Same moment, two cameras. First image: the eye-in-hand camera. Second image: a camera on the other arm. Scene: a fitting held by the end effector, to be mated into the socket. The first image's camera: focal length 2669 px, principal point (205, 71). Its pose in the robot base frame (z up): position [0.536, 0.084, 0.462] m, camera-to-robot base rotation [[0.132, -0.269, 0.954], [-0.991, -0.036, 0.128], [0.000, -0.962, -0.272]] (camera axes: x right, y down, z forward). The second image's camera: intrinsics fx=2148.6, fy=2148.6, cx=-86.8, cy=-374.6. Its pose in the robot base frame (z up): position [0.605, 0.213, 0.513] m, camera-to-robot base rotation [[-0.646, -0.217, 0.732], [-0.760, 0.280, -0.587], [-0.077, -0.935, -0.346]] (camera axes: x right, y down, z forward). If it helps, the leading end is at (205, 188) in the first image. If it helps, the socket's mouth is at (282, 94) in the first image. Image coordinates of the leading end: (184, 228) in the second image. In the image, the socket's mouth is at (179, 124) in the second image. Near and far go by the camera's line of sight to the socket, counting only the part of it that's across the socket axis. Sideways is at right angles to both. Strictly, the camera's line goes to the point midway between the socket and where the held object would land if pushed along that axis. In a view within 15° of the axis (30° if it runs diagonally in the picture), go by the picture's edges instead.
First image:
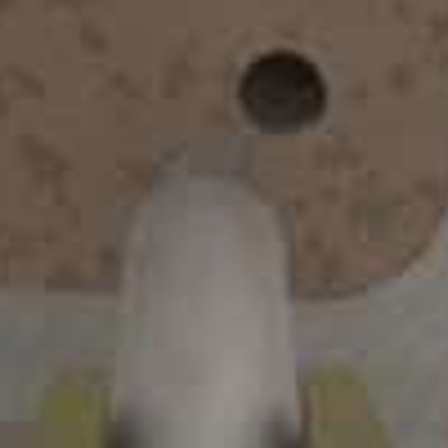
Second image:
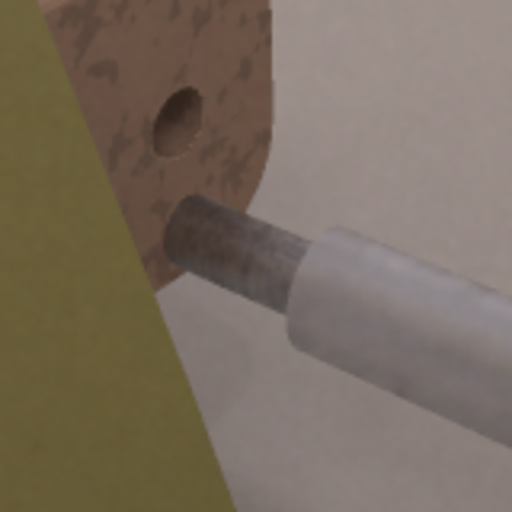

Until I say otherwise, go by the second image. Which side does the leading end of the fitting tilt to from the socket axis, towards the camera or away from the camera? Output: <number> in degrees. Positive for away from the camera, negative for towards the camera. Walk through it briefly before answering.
Leading end at (184, 228)
20 mm back along its center line: (402, 324)
If it were straight, that would be at (382, 342)
The difference has a component of 12.8 px away from the camera
At about 6.77 px/mm, that's 12.8 / 6.77 = 1.9 mm
Its back end leans asin(1.9 / 20) = 5° that way, so its leading end points towards the camera
Final answer: -5
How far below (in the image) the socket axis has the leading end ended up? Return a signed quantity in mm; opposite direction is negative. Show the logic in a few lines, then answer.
Leading end at (184, 228), socket at (179, 124)
Gap along the axis ≈ 4.7 mm
Pushed straight in, it lands at (142, 204)
Its miss has a component of 88.3 px down in the image
Scale that way ≈ 12.19 px/mm
Offset = 88.3 / 12.19 = 7.2 mm
Final answer: +7.2
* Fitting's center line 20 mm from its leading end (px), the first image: (205, 289)
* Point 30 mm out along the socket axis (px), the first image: (228, 236)
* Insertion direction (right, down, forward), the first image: [0.13, -0.27, 0.95]
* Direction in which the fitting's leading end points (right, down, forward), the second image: [-0.74, -0.18, 0.65]
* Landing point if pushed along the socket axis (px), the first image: (214, 167)
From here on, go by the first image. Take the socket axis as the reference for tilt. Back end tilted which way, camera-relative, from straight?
Toward the camera.
